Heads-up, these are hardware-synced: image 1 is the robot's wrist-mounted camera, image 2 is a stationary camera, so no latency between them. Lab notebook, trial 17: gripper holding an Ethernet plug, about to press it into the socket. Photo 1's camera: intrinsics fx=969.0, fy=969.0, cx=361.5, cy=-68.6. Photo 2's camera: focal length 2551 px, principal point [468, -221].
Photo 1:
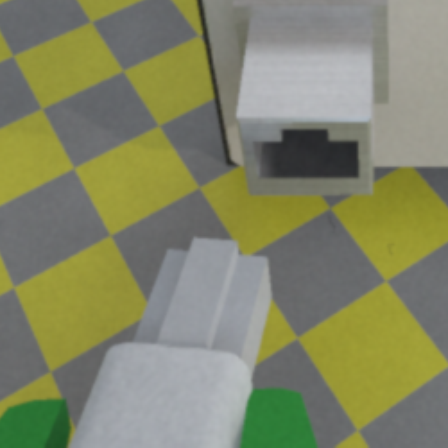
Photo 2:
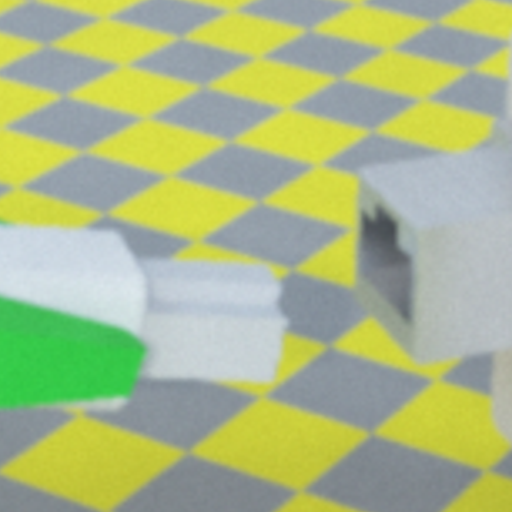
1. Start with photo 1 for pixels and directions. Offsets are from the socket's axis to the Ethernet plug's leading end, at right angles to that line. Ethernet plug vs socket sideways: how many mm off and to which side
8.6 mm, left

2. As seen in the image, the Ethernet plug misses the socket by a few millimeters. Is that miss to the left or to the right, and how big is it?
To the left, 8.6 mm

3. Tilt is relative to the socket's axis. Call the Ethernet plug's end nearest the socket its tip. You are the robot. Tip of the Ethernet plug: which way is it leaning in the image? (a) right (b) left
a

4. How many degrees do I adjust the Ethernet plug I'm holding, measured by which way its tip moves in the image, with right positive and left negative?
-7.5°

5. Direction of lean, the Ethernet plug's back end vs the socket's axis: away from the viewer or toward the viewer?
toward

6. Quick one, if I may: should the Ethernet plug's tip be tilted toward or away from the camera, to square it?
Toward

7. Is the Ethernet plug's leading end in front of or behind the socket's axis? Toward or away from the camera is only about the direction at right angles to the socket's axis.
behind

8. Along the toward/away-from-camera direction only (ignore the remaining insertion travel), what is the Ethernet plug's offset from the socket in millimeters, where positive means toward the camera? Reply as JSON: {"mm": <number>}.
{"mm": -11.2}
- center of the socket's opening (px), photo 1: [307, 160]
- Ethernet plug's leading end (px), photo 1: [220, 271]
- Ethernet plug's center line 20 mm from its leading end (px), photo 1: [170, 434]
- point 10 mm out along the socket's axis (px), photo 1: [301, 236]
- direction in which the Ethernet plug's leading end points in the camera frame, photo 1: [0.12, -0.50, 0.86]
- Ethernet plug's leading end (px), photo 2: [265, 325]
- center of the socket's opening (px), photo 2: [384, 265]
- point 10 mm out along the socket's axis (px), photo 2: [290, 281]
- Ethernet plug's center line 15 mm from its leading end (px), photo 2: [121, 319]
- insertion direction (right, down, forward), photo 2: [0.90, -0.08, 0.44]
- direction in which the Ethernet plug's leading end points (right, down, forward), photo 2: [0.92, 0.12, 0.38]
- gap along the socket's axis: 8.3 mm
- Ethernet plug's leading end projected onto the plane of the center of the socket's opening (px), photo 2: [340, 311]
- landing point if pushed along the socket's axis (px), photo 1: [229, 209]

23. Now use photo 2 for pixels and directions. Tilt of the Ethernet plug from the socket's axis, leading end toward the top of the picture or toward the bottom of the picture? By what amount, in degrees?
down, 11.8°

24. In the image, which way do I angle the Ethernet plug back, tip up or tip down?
Tip up
